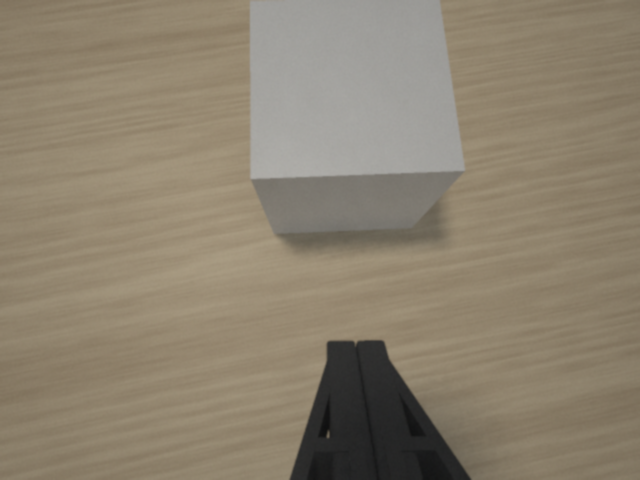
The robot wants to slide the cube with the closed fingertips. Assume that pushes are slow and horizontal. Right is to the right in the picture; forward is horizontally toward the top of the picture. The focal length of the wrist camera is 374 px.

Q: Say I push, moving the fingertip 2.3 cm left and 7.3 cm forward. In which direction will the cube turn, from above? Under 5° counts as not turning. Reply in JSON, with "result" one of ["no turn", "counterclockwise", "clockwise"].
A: {"result": "clockwise"}

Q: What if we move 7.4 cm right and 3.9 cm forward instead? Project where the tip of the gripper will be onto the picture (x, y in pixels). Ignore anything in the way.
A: (618, 209)
